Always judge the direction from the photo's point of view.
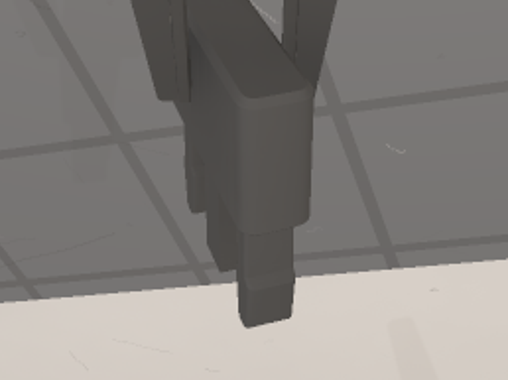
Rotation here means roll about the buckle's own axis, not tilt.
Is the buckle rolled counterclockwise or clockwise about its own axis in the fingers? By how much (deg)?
19 degrees counterclockwise
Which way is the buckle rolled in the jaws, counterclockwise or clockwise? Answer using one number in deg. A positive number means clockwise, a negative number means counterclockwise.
-19
